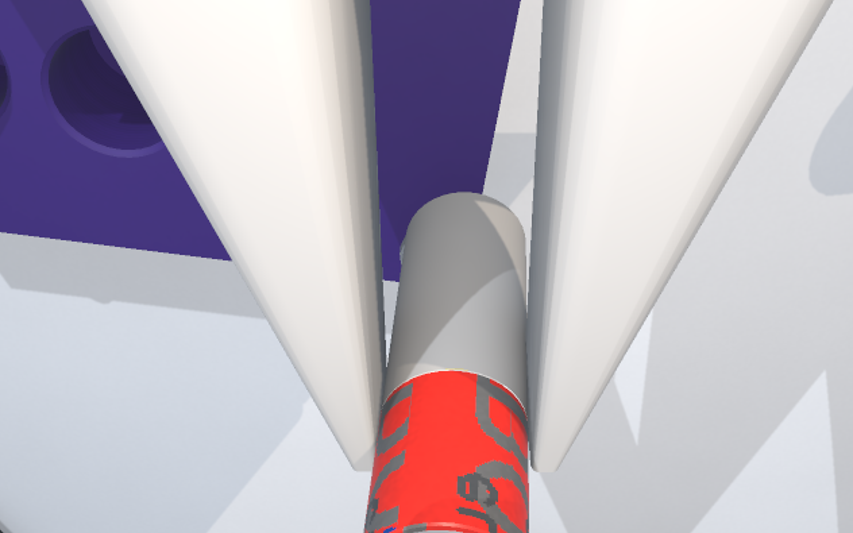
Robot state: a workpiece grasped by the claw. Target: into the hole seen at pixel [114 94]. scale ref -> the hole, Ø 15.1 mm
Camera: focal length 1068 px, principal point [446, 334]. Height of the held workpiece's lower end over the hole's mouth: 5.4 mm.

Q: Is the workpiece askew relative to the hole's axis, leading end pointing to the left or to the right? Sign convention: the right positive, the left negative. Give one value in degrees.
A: 2.2
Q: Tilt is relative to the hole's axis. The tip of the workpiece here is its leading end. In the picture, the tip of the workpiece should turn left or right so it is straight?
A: left
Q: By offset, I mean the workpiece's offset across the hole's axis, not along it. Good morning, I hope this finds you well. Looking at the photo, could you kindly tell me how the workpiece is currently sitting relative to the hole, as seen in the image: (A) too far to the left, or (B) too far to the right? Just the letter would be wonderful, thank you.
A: B
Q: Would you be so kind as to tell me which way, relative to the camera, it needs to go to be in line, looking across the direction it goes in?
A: Toward the camera
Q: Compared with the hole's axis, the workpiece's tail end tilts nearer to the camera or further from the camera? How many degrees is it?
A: further, 1.0°
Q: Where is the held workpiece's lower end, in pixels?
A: [465, 241]
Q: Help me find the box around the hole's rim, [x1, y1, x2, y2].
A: [46, 30, 180, 152]
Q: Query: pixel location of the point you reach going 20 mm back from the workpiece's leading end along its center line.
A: [458, 350]
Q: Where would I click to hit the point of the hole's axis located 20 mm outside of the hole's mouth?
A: [64, 185]
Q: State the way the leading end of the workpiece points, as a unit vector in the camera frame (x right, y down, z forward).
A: [0.05, -0.63, 0.77]
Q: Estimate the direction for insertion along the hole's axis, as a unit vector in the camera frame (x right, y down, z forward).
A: [0.01, -0.63, 0.78]
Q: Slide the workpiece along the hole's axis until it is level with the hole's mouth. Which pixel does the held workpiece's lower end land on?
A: [465, 217]
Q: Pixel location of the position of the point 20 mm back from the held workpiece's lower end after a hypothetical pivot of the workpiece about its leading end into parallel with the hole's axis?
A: [466, 349]
